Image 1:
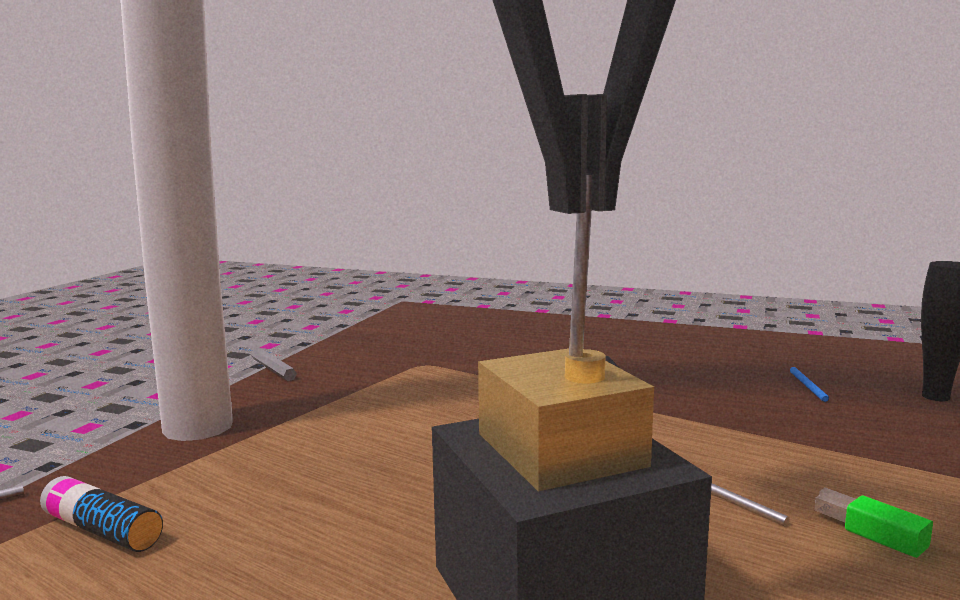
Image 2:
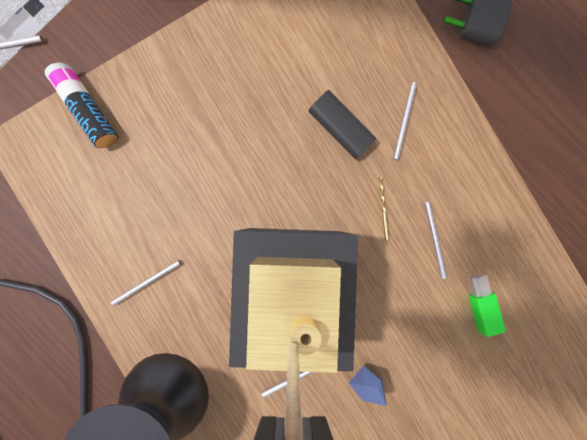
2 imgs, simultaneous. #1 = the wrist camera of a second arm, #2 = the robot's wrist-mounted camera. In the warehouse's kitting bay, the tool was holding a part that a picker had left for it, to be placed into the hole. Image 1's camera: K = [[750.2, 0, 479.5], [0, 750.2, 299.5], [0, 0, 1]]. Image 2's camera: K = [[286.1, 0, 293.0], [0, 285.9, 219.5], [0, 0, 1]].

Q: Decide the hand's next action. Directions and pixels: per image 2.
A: Tilt the part's rear end 4° toward the camera, pivoting on its leading end. Move the part 6 mm right and 3 mm toward the camera. Then slide it straight in.

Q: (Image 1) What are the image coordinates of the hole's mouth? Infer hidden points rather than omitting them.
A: (585, 355)

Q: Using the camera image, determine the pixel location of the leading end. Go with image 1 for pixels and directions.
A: (575, 354)

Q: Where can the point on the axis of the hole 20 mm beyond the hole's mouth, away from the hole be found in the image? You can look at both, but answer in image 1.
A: (586, 299)

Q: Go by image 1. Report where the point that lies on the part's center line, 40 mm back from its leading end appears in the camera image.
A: (582, 240)

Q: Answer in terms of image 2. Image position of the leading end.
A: (293, 348)

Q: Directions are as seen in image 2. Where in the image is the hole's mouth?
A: (305, 339)

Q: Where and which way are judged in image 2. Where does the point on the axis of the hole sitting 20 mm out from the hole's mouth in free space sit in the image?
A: (308, 361)

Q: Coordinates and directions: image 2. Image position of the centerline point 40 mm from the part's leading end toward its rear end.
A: (293, 416)

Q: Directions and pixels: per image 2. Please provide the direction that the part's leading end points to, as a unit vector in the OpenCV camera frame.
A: [0.00, -0.07, 1.00]

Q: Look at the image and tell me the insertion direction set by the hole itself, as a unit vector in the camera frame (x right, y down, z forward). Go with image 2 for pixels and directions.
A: [0.00, 0.00, 1.00]

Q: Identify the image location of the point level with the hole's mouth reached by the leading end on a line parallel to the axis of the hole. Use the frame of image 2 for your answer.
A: (293, 346)

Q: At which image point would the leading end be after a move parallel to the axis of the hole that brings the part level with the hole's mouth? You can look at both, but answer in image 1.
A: (575, 359)
